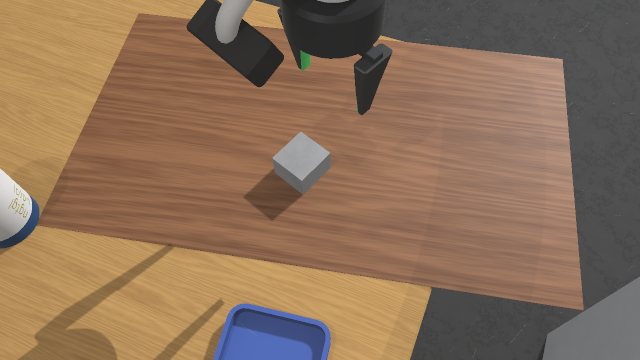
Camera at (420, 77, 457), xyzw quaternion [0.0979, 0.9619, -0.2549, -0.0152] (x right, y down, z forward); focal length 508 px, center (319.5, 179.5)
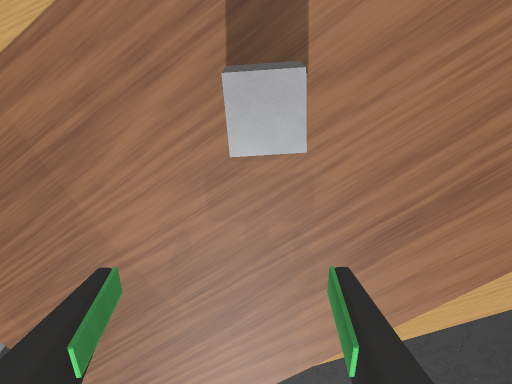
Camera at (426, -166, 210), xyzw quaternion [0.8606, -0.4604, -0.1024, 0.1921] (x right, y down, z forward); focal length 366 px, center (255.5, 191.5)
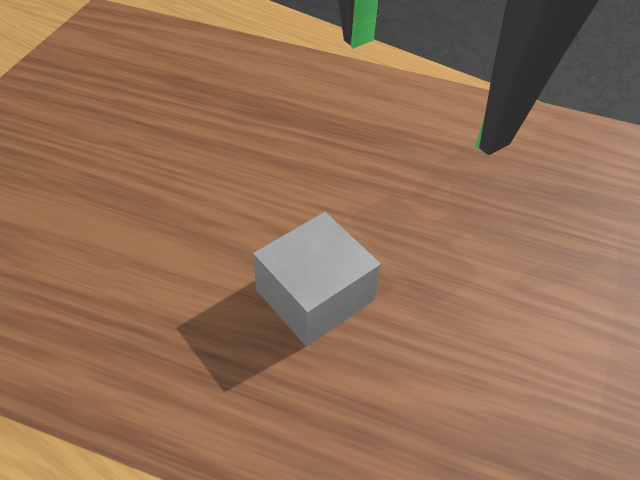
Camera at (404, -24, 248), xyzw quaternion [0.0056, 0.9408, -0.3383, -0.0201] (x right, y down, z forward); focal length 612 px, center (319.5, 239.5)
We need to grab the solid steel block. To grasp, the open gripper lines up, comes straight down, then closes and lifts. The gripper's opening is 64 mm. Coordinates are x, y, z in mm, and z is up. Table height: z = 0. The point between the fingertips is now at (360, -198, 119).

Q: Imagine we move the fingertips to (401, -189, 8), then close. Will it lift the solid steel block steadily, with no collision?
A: Yes.

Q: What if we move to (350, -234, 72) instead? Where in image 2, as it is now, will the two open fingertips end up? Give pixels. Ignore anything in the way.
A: (217, 262) and (357, 262)

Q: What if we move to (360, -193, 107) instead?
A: (118, 249) and (309, 248)

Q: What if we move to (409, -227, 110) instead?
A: (285, 193) and (496, 192)
